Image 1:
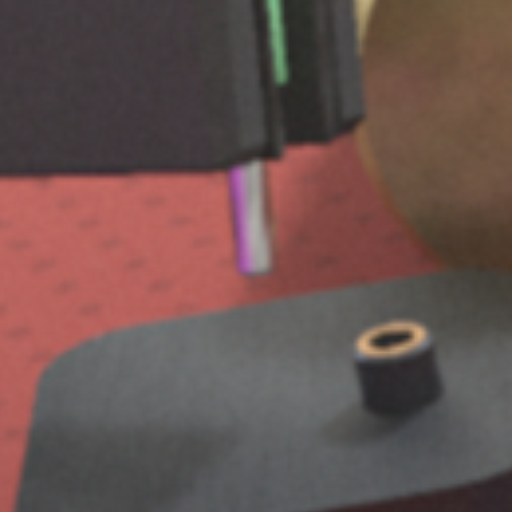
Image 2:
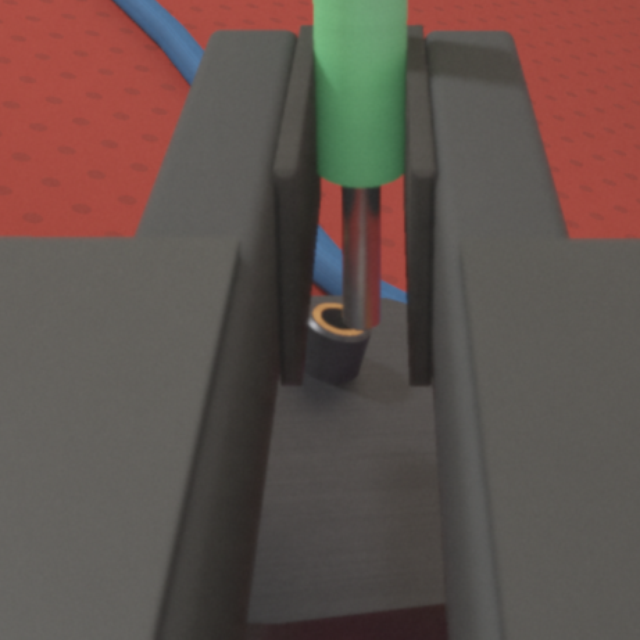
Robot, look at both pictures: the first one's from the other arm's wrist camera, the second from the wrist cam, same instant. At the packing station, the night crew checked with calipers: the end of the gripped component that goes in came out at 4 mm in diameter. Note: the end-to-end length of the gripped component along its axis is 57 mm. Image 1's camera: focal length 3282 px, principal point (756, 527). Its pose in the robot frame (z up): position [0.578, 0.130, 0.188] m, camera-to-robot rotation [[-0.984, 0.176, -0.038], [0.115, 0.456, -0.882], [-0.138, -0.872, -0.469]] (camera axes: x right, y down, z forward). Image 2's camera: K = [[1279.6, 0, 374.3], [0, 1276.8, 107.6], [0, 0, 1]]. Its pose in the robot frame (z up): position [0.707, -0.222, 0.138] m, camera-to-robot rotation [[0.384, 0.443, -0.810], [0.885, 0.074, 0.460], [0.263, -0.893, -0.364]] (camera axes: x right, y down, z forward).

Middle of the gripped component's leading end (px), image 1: (258, 274)
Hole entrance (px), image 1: (391, 339)
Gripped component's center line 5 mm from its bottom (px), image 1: (252, 221)
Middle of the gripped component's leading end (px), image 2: (361, 324)
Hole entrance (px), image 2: (339, 319)
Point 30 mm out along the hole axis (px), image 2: (411, 84)
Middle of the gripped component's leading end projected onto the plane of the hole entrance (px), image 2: (344, 380)
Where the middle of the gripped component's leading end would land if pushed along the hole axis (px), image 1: (274, 342)
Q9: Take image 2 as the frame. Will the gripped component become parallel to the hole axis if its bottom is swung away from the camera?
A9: No
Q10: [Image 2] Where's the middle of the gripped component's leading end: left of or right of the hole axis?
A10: Right
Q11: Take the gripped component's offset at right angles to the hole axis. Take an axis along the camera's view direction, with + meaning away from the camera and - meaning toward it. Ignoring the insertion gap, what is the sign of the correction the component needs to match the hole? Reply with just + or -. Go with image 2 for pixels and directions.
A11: +
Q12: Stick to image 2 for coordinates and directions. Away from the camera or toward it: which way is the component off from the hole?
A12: toward
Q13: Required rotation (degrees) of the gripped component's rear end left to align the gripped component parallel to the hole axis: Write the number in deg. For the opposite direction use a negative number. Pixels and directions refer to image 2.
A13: -15
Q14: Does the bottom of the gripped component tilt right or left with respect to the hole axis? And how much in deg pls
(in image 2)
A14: Right, 15°
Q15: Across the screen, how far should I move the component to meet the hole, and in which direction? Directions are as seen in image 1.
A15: 10.9 mm to the right
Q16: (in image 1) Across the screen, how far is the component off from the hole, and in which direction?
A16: 10.9 mm to the left
